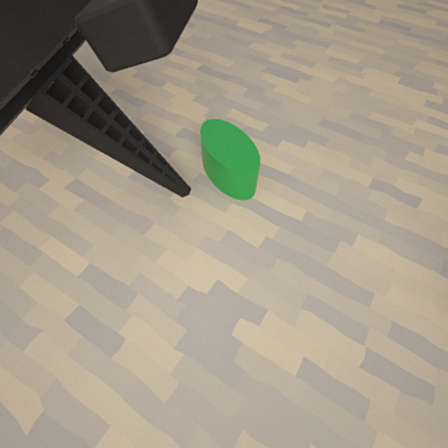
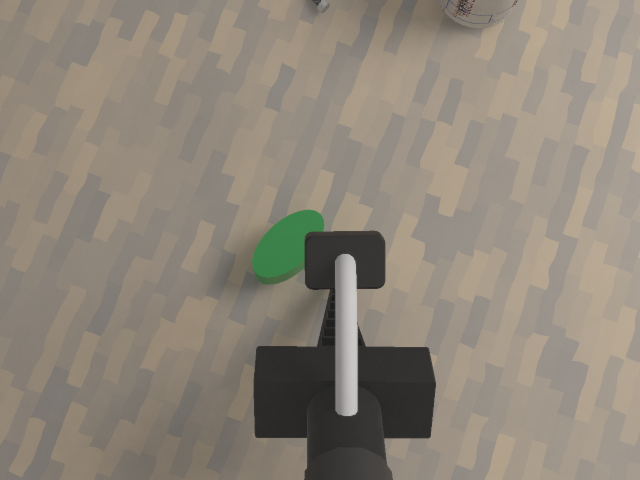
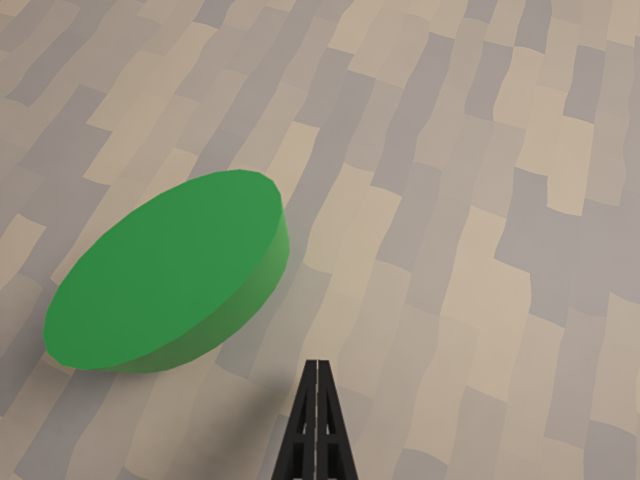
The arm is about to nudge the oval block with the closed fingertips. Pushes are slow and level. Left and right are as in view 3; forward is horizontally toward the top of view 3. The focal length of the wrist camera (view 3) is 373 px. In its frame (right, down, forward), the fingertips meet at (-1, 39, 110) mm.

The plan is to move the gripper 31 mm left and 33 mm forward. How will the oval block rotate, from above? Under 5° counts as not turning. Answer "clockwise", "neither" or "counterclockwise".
counterclockwise

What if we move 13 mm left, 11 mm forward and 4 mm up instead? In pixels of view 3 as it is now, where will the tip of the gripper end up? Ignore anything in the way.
(273, 332)

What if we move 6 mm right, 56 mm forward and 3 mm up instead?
(334, 196)
